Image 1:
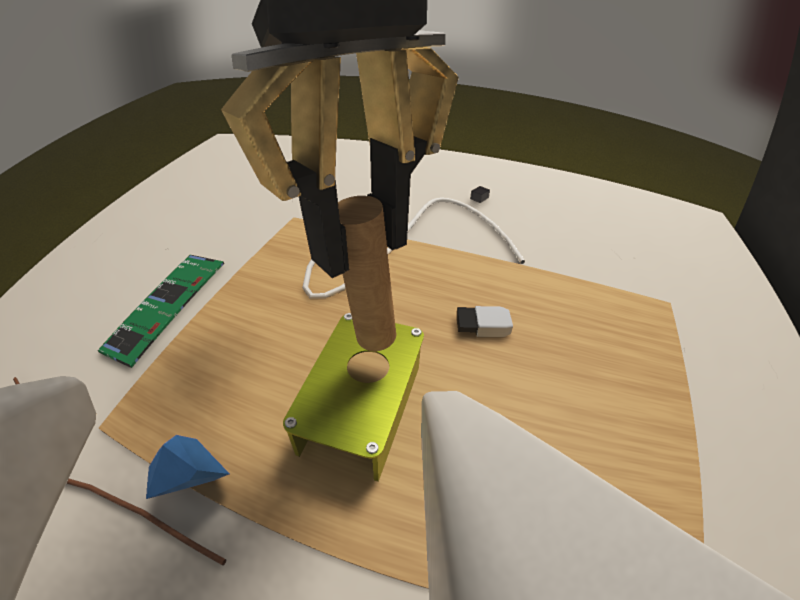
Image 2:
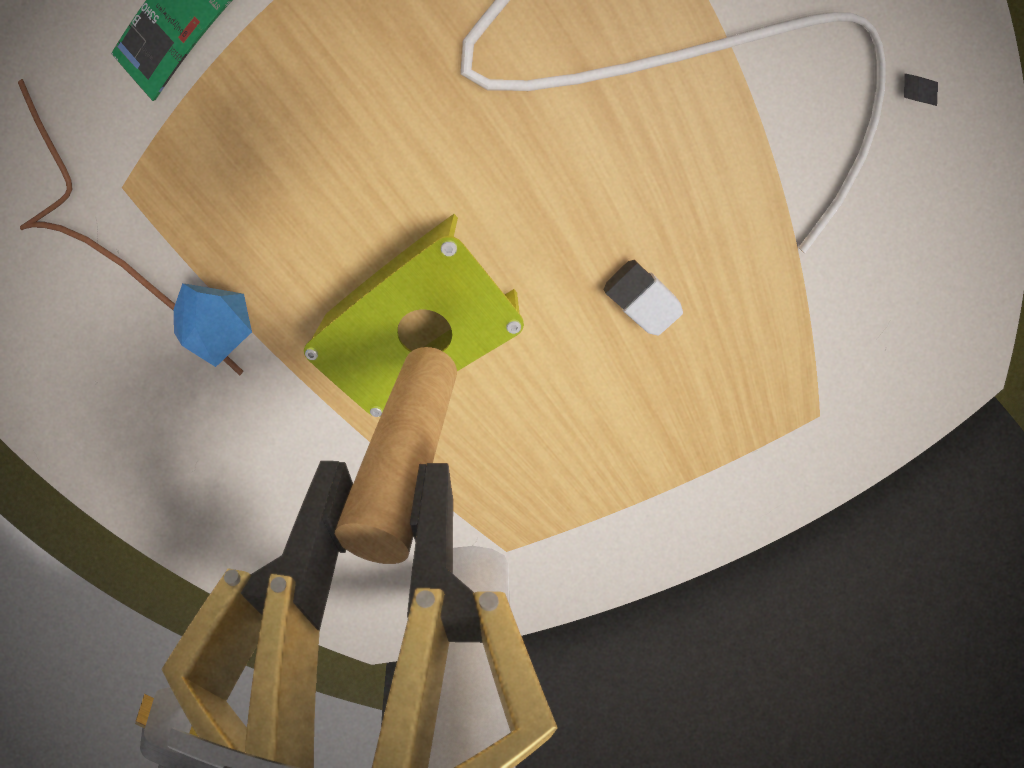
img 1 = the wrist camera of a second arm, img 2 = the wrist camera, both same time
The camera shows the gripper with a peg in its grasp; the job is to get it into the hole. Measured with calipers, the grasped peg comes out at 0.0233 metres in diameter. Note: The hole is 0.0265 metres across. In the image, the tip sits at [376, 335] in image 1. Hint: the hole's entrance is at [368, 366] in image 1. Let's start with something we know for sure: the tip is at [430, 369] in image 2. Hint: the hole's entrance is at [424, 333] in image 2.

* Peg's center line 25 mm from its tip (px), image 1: [371, 305]
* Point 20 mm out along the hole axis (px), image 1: [367, 344]
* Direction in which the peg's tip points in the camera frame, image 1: [0.06, 0.70, 0.71]
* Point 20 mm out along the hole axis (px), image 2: [419, 358]
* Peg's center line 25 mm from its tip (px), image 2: [416, 408]
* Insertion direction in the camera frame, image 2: [-0.03, -0.63, 0.78]
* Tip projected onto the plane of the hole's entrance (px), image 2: [436, 337]
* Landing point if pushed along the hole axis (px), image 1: [376, 364]
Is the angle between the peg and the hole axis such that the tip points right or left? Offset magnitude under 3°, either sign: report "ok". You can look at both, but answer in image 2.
Right
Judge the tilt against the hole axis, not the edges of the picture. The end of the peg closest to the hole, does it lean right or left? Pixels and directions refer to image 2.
It leans right.
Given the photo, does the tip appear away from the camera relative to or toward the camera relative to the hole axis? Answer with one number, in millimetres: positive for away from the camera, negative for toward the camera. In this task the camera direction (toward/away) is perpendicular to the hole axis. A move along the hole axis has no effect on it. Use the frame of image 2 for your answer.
0.5
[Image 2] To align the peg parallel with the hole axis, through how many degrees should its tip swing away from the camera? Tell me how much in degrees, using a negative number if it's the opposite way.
2.1
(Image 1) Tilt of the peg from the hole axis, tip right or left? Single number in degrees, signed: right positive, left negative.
5.4
